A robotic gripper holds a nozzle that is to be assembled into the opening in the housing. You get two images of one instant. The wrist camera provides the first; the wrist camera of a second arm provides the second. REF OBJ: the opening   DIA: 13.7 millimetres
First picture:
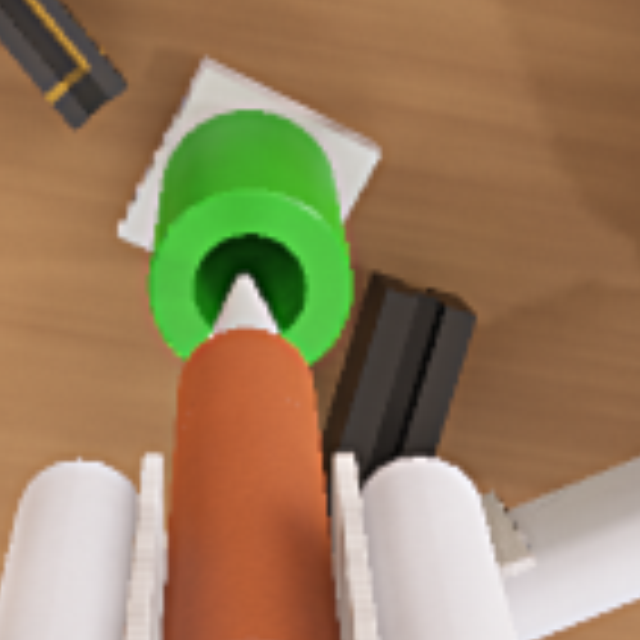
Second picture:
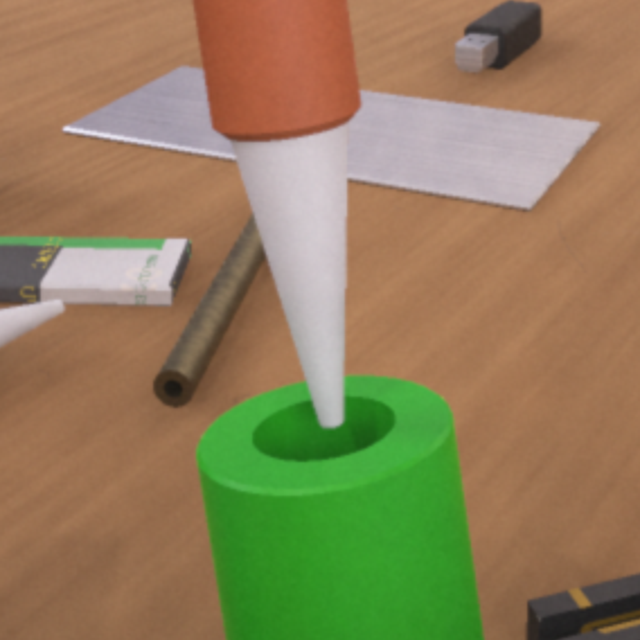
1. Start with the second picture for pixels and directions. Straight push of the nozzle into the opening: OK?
Yes. It's lined up and straight, so push it straight in.
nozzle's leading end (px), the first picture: [243, 284]
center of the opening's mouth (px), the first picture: [250, 288]
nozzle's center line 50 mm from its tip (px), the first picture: [247, 486]
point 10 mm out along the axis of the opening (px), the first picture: [250, 321]
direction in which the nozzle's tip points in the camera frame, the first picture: [0.01, -0.19, 0.98]
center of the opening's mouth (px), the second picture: [323, 427]
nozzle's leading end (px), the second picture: [331, 422]
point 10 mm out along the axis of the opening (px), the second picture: [308, 325]
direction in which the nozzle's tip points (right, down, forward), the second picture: [0.14, 0.98, 0.12]
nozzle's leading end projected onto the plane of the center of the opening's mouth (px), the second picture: [331, 423]
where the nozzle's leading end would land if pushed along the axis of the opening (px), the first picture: [243, 284]
